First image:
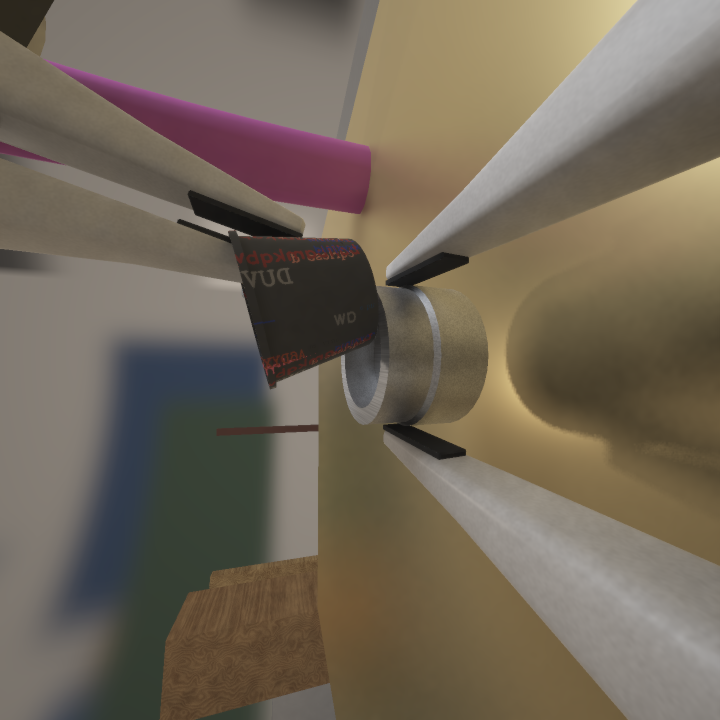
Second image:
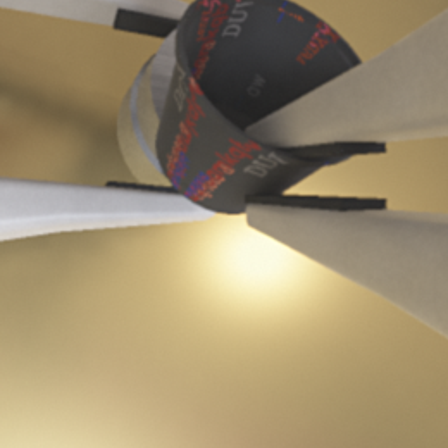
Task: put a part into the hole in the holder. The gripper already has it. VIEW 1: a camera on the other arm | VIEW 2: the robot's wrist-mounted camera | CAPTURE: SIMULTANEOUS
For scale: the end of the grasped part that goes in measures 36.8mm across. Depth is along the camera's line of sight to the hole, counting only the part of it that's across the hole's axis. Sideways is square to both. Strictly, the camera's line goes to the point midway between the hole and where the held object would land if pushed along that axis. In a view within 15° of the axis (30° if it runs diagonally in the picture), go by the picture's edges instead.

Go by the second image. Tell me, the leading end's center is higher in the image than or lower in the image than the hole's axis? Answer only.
Lower
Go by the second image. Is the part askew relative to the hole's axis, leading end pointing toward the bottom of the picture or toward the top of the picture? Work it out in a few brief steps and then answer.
Leading end at [219, 154]
30 mm back along its center line: [271, 83]
If it were straight, that would be at [277, 114]
The difference has a component of 27.8 px toward the top of the picture
At about 4.53 px/mm, that's 27.8 / 4.53 = 6.1 mm
Its rear end leans asin(6.1 / 30) = 12° that way, so its leading end points toward the bottom of the picture
Final answer: Down
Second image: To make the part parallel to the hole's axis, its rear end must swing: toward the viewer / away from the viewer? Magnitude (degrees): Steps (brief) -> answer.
If it were straight, the part would be seen about 31° from end-on
It's seen about 41° from end-on
Its rear end leans 41 - 31 = 10° away from the viewer, so its leading end points toward the viewer
Final answer: Toward, 10°
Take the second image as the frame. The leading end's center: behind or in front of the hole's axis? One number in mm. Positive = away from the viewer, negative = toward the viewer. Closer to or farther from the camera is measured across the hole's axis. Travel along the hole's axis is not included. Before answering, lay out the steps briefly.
The second image: leading end at [219, 154], hole at [234, 95]
The first image: leading end at [354, 294], hole at [359, 354]
Let g be the gap along the axis, d the offset away from the second image's camera, and s the offset downward in the second image
s ≈ 10.6 mm
In the second image it looks -13.3 mm out along the axis: 0.59 g + 0.8 d - 0.05 s = -13.3
In the first image it looks 2.3 mm out along the axis: 0.94 g + 0.24 d + 0.23 s = 2.3
Solving: g = 4.8 mm, d = -19.5 mm
Final answer: -19.5
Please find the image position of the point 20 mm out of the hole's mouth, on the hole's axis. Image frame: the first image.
[307, 353]
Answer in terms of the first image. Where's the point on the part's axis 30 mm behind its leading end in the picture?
[267, 311]
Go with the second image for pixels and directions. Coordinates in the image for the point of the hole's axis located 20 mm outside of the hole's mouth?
[268, 65]
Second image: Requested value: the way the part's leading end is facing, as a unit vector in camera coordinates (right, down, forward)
[-0.35, 0.49, 0.80]
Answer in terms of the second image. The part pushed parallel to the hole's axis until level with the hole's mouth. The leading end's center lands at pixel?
[212, 159]
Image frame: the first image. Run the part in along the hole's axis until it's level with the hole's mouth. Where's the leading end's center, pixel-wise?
[367, 295]
